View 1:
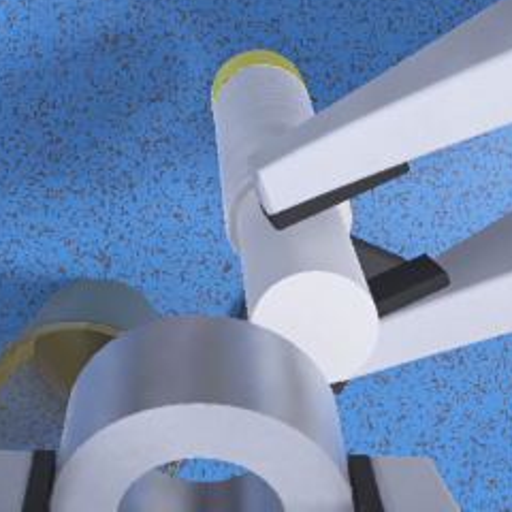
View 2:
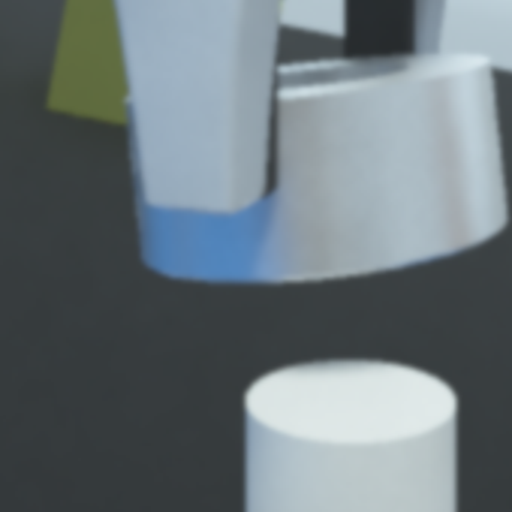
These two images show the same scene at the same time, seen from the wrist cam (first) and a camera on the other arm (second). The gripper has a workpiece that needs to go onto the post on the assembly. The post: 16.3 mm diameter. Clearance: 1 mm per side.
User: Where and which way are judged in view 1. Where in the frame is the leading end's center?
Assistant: (202, 424)

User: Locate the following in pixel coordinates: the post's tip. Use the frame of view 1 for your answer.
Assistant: (314, 329)

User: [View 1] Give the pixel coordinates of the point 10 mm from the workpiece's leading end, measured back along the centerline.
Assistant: (201, 491)

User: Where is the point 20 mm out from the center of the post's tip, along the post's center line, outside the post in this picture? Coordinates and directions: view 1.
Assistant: (339, 432)

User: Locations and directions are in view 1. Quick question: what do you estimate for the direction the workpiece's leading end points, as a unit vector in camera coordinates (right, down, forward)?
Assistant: [0.03, -0.37, 0.93]

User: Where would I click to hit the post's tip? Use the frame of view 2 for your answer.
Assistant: (350, 399)

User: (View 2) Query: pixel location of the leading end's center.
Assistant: (324, 236)

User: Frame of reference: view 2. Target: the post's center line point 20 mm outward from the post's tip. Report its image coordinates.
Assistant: (351, 145)

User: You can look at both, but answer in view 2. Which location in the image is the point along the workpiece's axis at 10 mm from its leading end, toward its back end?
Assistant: (312, 124)

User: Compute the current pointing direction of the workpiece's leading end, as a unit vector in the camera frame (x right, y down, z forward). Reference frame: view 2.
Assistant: [0.11, 0.99, -0.01]

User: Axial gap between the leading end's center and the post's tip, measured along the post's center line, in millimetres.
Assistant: 8.5 mm

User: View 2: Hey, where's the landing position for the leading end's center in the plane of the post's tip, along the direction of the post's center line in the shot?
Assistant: (324, 329)

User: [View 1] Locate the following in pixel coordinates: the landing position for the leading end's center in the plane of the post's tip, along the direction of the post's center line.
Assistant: (200, 381)

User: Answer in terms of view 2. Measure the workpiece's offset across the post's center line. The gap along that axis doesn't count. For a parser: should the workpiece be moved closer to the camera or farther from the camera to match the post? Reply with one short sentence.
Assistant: It should be moved closer to the camera.

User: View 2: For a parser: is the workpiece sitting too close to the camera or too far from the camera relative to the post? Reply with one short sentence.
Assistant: It is too far from the camera.

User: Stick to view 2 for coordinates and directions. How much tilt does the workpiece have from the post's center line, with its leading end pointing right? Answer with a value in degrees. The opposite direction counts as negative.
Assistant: 6

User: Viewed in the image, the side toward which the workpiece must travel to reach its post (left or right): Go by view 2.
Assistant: Right

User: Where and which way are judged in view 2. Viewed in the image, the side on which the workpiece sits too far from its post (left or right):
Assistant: Left

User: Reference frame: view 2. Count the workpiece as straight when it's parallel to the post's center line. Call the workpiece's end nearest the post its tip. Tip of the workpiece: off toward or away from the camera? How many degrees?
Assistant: Toward, 4°

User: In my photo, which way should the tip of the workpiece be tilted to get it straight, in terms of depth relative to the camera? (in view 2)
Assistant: Away from the camera

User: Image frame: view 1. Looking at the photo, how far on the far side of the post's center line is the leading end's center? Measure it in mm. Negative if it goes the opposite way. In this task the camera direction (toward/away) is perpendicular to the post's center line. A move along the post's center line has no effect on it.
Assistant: 5.6

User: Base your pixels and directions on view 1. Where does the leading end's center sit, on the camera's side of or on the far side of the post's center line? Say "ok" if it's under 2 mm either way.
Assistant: far side
